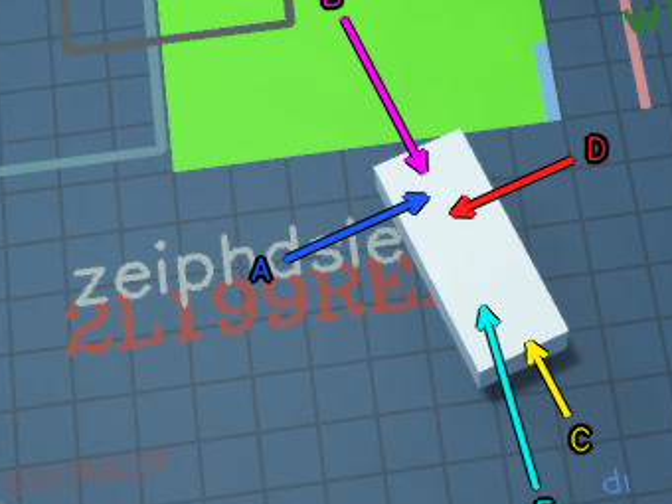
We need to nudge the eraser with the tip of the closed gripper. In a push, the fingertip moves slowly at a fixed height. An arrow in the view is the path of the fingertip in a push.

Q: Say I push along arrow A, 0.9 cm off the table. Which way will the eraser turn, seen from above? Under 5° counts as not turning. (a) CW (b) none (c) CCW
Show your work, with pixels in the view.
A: The push goes from (287, 258) to (424, 197).
In the view, it goes mostly right.
The center of mass is at (469, 257).
The push's line passes above the center of mass.
Pushing right, above the center of mass, turns it clockwise.
Answer: a
